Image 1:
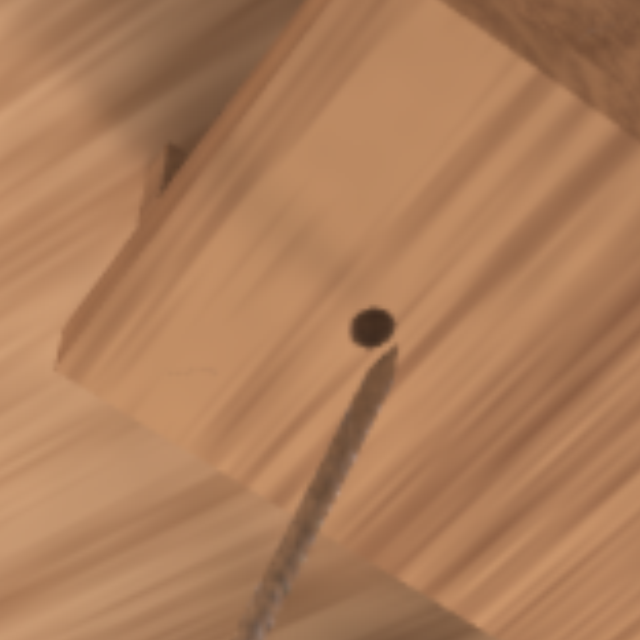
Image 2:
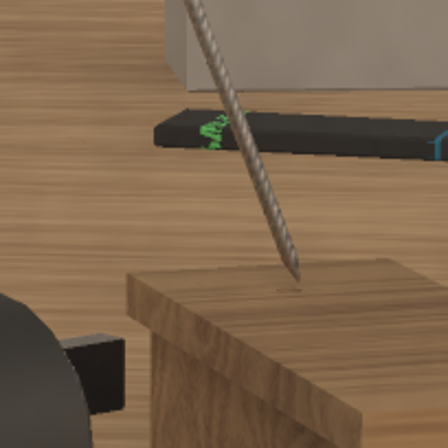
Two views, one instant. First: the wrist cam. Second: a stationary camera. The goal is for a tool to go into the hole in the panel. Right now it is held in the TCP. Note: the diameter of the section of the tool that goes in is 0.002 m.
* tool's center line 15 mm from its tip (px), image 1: (313, 509)
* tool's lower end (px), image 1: (396, 345)
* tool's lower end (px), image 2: (298, 281)
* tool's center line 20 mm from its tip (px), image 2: (240, 127)
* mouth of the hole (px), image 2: (289, 290)
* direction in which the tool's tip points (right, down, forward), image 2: [0.35, 0.92, 0.17]

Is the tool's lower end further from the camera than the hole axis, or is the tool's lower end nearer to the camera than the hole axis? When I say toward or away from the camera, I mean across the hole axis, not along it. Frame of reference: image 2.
nearer

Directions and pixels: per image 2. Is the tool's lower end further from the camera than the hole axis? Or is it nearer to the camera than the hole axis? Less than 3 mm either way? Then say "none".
none
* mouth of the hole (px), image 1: (372, 328)
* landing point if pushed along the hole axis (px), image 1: (397, 334)
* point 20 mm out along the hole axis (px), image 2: (290, 126)
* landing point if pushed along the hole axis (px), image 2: (298, 292)

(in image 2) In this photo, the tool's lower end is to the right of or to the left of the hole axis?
right

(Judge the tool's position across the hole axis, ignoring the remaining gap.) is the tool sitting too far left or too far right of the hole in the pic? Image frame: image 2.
too far right
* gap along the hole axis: 1 mm

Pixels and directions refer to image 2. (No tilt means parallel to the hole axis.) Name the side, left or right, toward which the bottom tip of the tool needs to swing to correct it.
left

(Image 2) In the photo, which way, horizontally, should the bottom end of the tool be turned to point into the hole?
Left
